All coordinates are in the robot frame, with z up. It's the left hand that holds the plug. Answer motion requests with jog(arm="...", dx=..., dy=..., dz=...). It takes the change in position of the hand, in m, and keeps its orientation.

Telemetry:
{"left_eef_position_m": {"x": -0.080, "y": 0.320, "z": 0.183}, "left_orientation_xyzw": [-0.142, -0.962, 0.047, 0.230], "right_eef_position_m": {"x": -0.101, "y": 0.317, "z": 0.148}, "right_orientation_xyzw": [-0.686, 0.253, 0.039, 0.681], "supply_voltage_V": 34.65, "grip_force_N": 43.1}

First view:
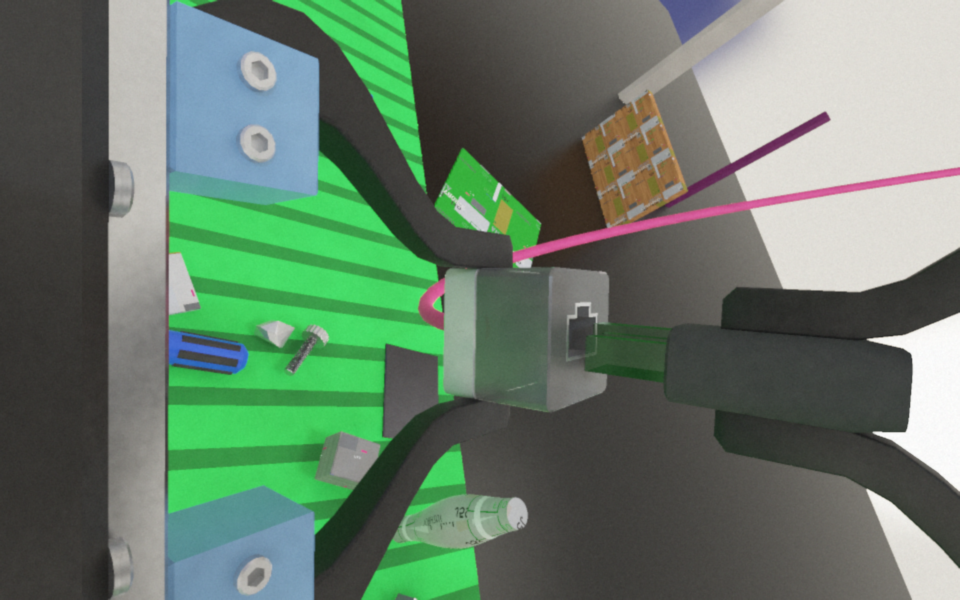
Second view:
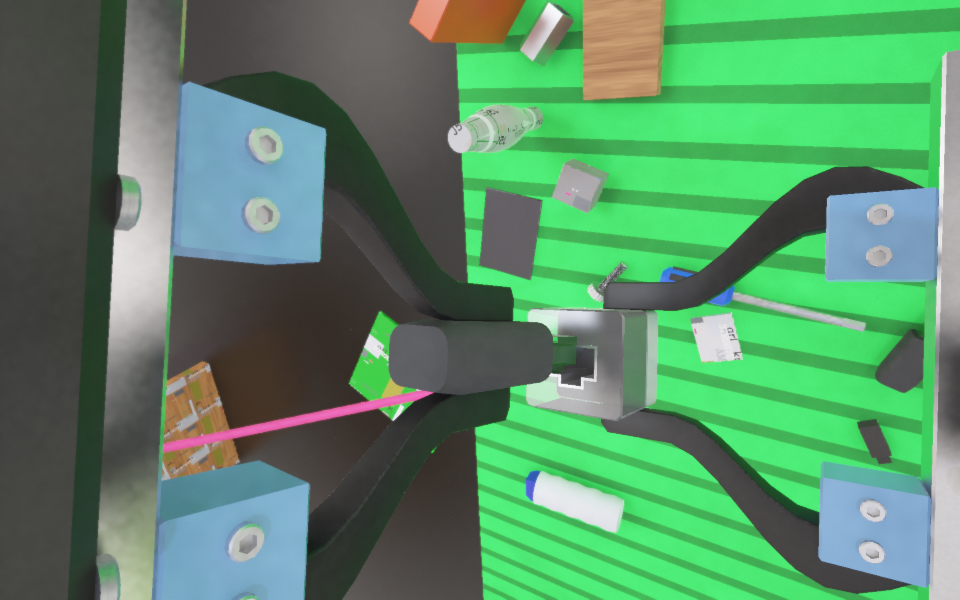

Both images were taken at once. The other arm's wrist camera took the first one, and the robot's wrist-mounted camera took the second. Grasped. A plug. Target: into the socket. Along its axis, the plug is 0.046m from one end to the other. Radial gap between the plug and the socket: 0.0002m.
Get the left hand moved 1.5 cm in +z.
jog(arm="left", dx=0.000, dy=0.000, dz=0.015)
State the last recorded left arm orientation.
[-0.142, -0.962, 0.047, 0.230]
